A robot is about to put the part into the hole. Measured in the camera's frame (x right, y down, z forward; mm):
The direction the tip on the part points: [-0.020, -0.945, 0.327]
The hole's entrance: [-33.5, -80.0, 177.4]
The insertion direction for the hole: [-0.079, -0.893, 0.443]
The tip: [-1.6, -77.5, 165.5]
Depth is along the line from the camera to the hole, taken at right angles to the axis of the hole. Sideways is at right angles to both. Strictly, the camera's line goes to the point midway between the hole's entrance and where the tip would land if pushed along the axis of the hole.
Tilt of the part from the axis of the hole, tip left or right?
Right
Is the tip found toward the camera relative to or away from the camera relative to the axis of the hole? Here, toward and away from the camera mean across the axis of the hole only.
Toward
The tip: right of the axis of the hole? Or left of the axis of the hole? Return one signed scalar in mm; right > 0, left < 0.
+31
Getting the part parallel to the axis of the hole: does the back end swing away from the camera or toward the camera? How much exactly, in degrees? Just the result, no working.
Toward, 7.5 degrees
